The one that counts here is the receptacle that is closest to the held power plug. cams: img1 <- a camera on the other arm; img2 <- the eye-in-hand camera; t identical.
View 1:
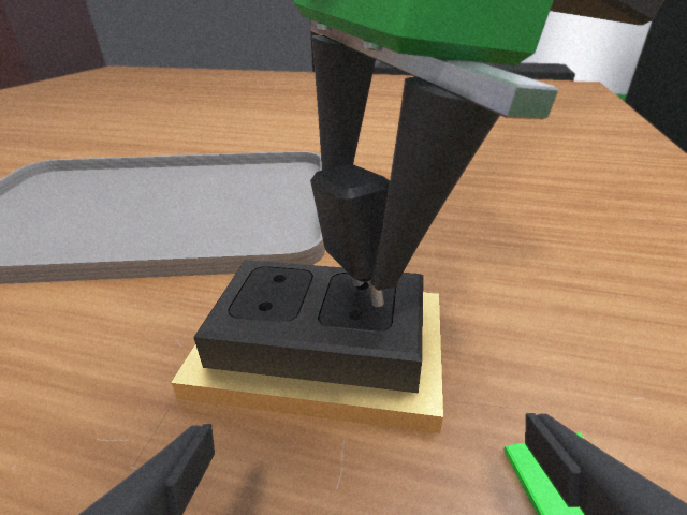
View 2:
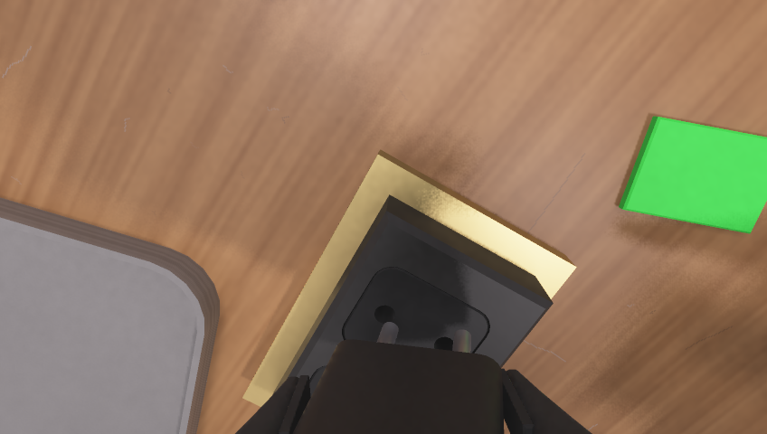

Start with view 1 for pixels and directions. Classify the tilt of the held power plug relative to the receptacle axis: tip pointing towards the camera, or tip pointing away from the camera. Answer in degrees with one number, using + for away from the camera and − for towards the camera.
-7
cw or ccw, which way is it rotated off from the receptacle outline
ccw
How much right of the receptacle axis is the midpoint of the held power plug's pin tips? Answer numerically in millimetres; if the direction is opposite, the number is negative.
3
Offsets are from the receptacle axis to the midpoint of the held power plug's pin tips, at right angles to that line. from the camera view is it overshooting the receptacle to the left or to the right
to the right
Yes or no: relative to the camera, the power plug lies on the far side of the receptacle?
No
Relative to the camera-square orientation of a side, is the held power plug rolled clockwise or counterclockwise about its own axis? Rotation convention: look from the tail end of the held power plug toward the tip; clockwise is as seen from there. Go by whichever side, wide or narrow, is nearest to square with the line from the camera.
Counterclockwise
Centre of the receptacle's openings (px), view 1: (359,299)
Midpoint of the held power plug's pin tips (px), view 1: (367,294)
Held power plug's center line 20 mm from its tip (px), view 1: (360,248)
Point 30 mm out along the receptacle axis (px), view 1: (359,235)
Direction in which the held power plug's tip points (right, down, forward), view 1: [0.16, 0.89, 0.43]
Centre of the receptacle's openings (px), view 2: (414,330)
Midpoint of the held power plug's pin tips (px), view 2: (426,331)
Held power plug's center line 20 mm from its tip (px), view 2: (413,389)
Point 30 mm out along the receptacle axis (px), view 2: (416,413)
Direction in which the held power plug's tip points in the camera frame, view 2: [0.24, -0.39, 0.89]
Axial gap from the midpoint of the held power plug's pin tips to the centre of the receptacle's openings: 4 mm
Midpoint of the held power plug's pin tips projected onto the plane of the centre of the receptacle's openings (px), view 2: (425,322)
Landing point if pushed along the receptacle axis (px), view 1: (367,302)
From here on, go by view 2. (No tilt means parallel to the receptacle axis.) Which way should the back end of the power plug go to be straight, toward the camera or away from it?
Toward the camera, by 5°.
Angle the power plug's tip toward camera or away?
away
